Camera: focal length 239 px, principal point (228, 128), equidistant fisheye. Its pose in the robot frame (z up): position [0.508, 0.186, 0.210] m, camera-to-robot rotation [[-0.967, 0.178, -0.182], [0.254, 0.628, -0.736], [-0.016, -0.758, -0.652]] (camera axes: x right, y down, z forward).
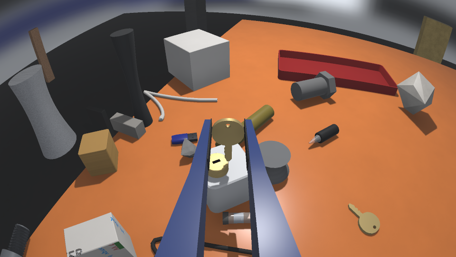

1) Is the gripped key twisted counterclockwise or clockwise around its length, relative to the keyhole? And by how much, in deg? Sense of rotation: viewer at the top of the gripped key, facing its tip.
Can't tell exactly from this view: somewhere between 52° clockwise and 9° clockwise. A closer look or another angle would help.

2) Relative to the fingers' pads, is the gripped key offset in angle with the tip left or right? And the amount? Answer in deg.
0°

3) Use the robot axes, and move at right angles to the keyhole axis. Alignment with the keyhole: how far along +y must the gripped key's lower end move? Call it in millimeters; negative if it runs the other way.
-4.3

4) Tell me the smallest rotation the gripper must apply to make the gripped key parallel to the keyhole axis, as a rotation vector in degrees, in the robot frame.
[-2, 1, 0]

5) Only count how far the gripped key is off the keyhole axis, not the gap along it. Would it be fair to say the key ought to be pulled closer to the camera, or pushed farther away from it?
pushed

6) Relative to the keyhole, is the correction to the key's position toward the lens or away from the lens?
Away from the lens

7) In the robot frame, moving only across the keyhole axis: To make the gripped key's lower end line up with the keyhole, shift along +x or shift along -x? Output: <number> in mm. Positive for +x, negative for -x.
9.4

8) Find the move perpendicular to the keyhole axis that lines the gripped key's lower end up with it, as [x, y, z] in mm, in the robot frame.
[9.4, -4.3, 0.0]
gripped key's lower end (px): (228, 160)
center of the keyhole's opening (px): (216, 161)
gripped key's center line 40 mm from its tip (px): (228, 123)
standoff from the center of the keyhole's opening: 3.3 mm
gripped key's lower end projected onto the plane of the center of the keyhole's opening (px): (228, 162)
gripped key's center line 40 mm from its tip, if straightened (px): (227, 124)
